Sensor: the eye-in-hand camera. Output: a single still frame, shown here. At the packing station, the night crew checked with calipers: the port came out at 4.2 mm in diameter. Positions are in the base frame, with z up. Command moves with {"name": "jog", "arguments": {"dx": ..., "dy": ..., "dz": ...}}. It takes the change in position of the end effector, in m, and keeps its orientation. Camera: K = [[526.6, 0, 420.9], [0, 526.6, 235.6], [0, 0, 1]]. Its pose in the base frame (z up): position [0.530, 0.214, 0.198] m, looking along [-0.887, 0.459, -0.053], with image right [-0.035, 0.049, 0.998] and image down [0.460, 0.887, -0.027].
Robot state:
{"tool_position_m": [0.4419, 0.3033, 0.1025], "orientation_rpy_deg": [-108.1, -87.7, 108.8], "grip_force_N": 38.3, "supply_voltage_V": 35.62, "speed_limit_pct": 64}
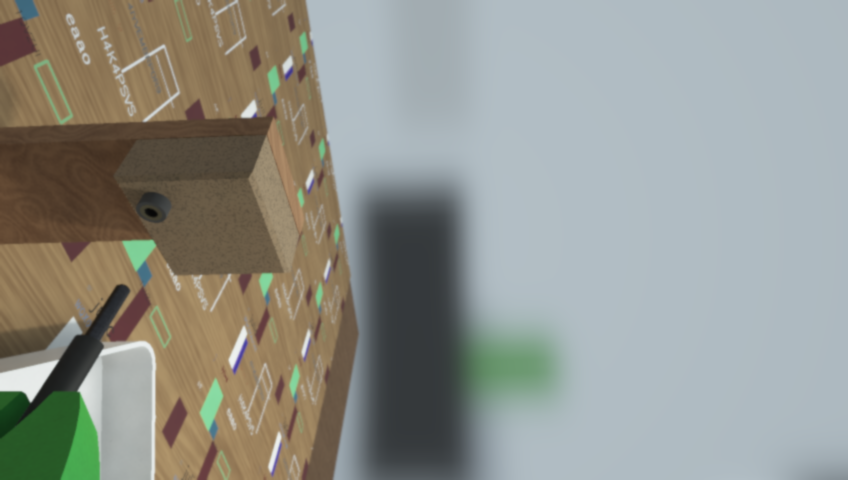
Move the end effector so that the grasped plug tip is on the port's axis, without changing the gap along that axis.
{"name": "jog", "arguments": {"dx": -0.0004, "dy": 0.0011, "dz": -0.0049}}
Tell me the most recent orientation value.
[-108.1, -87.7, 108.8]
